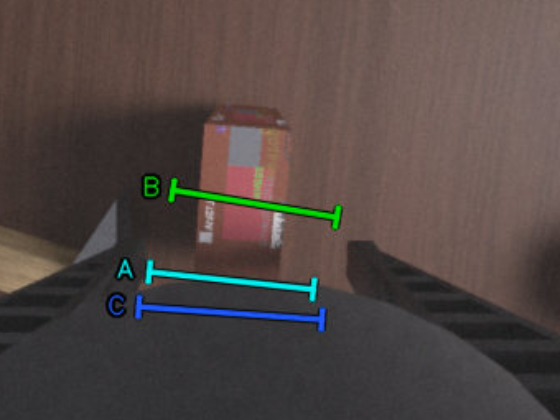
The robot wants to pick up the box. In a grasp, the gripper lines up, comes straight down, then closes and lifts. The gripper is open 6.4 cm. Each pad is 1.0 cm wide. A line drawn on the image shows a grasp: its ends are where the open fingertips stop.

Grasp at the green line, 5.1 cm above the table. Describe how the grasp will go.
It's held firmly, and lifts cleanly.
